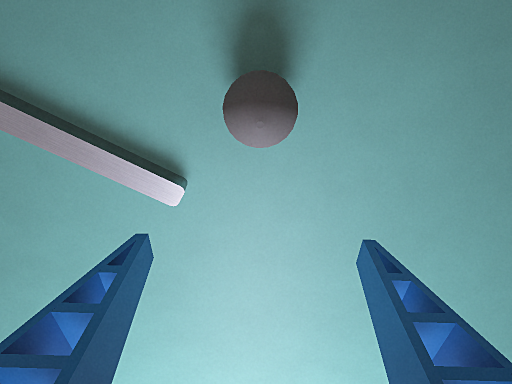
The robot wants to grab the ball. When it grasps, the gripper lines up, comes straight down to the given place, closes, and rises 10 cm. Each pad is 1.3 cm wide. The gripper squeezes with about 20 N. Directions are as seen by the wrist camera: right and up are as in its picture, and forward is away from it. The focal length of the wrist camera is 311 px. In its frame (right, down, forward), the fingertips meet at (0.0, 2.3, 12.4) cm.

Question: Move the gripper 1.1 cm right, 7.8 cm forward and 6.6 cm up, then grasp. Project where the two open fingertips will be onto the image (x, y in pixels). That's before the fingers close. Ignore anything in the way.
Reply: (209, 124) and (337, 127)

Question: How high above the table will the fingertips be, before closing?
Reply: 2.5 cm

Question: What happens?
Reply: It's held firmly, and lifts cleanly.

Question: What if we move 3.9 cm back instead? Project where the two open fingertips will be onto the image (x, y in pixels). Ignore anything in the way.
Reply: (103, 270) and (405, 278)

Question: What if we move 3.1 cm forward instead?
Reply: (172, 235) and (338, 239)

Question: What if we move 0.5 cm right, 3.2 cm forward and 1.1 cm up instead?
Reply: (182, 212) and (347, 216)

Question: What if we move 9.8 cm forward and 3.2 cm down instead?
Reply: (197, 267) and (313, 270)
